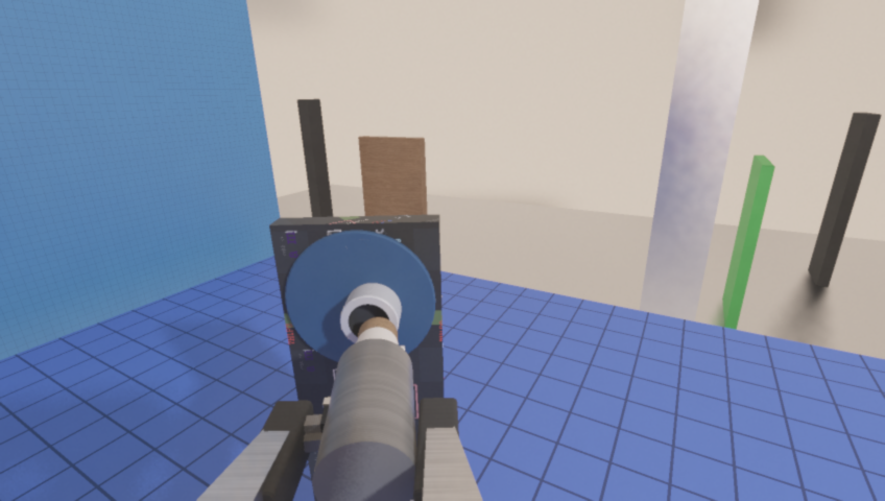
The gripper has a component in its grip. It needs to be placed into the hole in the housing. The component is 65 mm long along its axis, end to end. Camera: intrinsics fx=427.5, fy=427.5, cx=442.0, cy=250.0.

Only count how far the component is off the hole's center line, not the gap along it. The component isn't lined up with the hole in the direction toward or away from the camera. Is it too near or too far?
Too far

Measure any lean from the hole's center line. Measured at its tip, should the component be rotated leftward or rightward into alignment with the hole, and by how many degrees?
Rightward, 5°

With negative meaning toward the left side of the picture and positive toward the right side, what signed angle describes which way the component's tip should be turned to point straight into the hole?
+5°

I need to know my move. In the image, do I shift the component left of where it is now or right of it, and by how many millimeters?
Left of it, 4.4 mm
